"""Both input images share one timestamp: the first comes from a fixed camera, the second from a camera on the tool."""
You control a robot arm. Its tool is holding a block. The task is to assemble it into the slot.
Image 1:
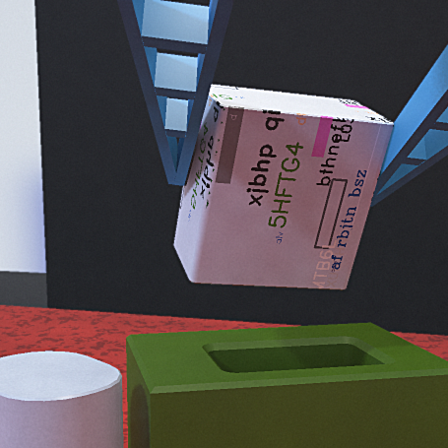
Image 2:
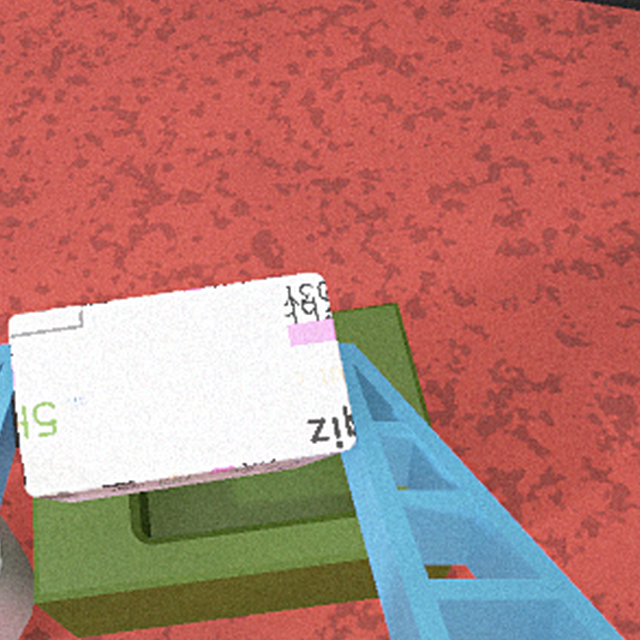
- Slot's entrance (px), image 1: (294, 352)
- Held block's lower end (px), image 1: (257, 266)
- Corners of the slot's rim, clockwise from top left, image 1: (206, 345), (350, 337), (392, 361), (228, 371)
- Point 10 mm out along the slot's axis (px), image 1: (295, 321)
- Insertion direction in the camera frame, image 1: [0.01, 0.98, 0.19]
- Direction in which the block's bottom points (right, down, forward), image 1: [-0.14, 0.88, 0.46]
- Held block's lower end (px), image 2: (175, 417)
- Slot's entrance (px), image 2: (245, 458)
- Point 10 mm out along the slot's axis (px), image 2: (242, 442)
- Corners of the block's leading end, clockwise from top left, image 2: (48, 368), (281, 335), (305, 466), (64, 503)
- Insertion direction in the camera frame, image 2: [0.12, 0.52, 0.85]
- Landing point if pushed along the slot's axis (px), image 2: (190, 464)
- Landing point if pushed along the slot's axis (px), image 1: (256, 354)
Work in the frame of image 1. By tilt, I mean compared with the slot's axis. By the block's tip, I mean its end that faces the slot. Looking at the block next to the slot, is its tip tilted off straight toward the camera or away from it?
Its tip is tilted off away from the camera.
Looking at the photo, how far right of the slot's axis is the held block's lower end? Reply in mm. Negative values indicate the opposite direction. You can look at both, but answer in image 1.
-11.9
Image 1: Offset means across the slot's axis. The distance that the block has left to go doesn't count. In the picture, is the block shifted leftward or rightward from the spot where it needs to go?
It's shifted leftward.
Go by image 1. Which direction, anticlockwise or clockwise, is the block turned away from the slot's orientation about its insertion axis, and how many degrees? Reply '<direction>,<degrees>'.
anticlockwise,2
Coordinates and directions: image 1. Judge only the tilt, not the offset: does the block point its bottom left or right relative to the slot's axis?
Left
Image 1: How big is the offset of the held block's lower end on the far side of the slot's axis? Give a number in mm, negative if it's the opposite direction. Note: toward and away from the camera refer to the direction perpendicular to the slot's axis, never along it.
-3.7
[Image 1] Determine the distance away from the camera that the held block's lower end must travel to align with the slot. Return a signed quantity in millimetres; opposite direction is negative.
3.7
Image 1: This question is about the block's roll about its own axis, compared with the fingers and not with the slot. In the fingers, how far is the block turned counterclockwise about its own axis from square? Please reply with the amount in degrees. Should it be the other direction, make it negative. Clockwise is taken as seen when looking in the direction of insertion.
9
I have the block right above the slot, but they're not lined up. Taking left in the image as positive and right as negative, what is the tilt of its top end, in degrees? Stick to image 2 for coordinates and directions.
-4°
